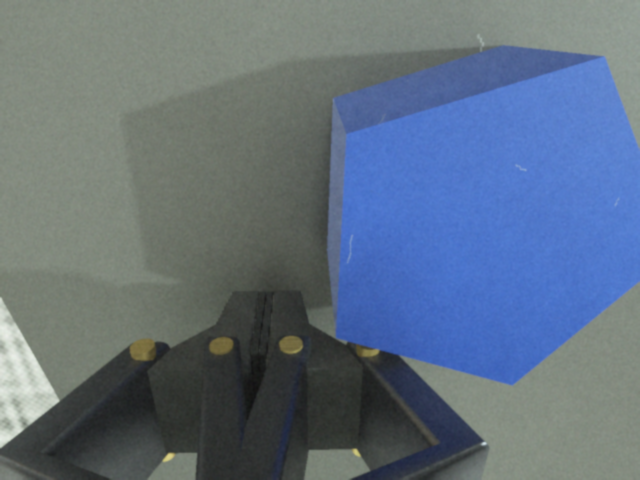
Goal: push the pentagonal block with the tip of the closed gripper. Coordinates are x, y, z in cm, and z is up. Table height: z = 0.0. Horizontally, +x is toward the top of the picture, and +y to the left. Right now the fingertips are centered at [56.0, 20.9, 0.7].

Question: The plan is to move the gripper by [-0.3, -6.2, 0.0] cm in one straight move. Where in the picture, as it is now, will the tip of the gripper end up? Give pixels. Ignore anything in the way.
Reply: [507, 334]

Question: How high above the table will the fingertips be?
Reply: 0.7 cm

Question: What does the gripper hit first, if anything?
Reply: The pentagonal block
